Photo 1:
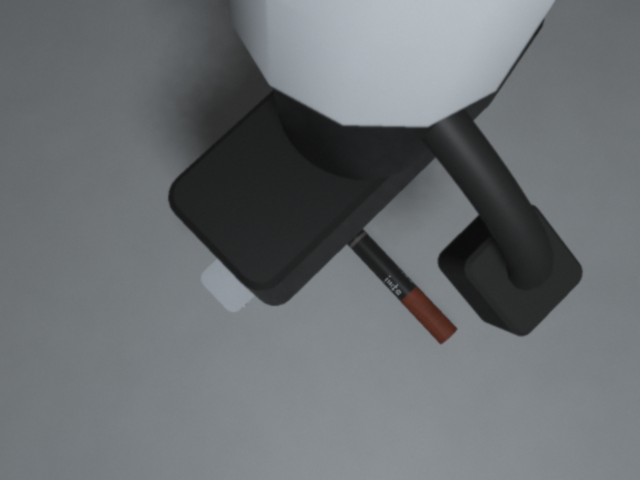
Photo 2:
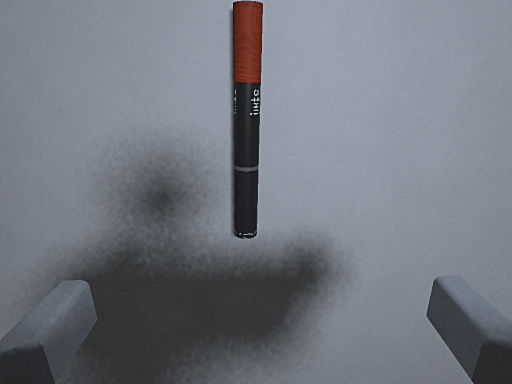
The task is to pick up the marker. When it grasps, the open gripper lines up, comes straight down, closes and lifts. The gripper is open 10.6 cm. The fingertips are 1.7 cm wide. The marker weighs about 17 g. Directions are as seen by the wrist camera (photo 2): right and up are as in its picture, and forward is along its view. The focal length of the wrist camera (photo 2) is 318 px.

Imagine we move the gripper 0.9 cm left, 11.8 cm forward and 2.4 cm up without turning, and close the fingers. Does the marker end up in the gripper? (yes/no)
yes

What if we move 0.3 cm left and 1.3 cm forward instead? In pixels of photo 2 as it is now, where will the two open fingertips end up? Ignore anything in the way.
[103, 290] and [401, 286]

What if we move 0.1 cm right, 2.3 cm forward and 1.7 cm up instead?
[127, 238] and [401, 234]

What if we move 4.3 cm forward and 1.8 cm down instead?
[142, 308] and [377, 306]

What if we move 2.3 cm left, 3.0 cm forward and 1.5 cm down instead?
[74, 314] and [333, 311]

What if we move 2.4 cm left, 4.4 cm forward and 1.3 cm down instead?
[88, 297] and [322, 294]

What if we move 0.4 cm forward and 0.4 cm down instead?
[99, 311] and [423, 307]
